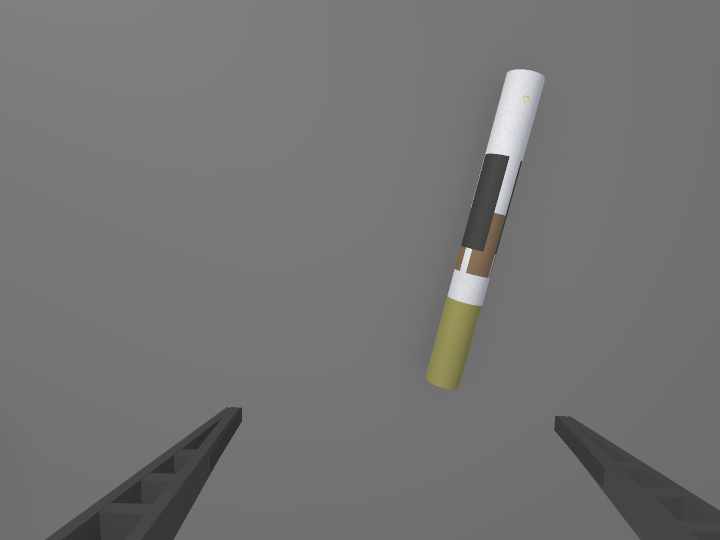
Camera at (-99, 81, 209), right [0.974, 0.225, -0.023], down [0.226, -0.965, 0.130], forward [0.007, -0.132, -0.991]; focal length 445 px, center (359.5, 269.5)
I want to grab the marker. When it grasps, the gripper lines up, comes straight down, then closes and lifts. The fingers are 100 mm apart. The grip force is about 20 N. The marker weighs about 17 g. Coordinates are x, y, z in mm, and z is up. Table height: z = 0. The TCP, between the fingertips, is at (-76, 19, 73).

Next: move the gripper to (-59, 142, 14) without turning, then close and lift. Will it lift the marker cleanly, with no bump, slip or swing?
No.

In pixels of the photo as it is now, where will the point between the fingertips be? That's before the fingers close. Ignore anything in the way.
(497, 89)

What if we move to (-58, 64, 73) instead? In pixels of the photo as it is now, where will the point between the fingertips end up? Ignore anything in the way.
(489, 295)

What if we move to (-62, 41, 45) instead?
(443, 337)

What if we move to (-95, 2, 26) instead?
(337, 393)

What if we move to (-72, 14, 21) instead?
(396, 376)

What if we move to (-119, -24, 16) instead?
(277, 426)

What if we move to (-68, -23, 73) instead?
(390, 539)

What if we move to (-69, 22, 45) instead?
(411, 380)
